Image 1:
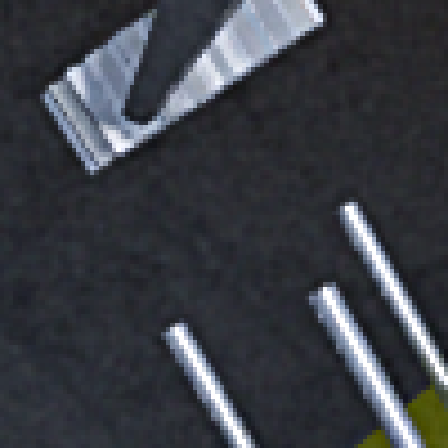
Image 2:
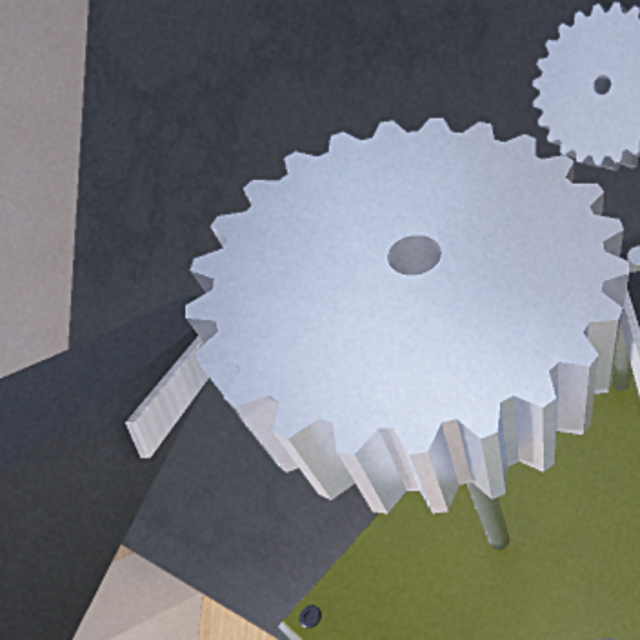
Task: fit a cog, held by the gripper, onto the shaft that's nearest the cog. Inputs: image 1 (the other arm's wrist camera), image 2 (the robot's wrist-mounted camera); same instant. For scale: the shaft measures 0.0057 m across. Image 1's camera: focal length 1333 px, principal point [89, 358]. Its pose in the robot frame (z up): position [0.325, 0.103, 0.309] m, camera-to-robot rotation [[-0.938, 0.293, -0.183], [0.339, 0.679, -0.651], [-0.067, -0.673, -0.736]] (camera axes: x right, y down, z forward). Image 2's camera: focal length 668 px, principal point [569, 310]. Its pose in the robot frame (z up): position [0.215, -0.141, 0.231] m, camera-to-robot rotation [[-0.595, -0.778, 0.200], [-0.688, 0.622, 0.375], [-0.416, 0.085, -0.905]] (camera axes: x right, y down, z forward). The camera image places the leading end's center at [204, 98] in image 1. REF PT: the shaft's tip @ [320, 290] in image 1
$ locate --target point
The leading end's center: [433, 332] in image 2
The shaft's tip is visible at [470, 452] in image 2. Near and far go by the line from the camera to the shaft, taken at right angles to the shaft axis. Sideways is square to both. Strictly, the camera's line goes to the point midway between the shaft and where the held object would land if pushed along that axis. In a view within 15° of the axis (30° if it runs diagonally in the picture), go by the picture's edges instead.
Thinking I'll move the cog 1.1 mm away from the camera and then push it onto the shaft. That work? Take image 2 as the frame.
Not yet. That move goes the wrong way. Swing the cog's tail end 2° left and 2° toward the camera, pivoting on its leading end. Shift the cog 1.1 mm toward the camera. Then slide it straight on.
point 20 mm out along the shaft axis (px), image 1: [270, 202]
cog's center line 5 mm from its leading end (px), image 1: [190, 76]
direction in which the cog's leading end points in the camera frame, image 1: [0.54, 0.83, 0.10]
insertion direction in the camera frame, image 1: [0.51, 0.85, 0.14]
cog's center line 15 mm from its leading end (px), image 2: [417, 265]
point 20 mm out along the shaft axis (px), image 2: [456, 410]
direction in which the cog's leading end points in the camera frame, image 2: [-0.03, 0.59, 0.81]
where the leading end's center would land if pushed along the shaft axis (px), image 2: [470, 447]
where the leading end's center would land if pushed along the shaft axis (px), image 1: [314, 292]
